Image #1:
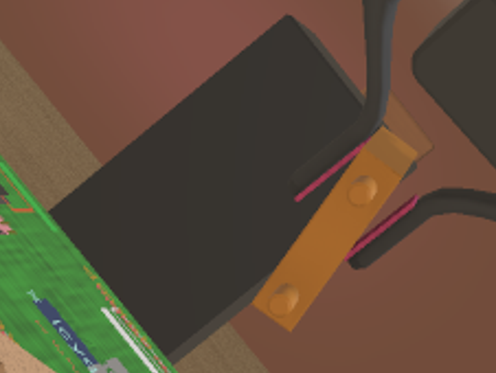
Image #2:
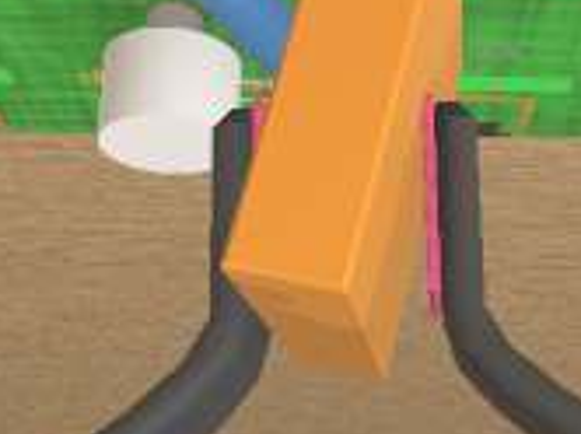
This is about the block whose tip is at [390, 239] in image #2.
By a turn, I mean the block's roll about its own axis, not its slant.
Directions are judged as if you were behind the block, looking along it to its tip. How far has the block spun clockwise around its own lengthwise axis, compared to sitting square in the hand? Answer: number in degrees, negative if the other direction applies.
15
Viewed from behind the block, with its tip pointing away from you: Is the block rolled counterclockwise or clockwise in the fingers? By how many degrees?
clockwise, 15 degrees
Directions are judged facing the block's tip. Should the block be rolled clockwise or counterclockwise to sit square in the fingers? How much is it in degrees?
clockwise, 15 degrees
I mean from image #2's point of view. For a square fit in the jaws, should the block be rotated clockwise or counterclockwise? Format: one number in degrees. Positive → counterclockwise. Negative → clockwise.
15
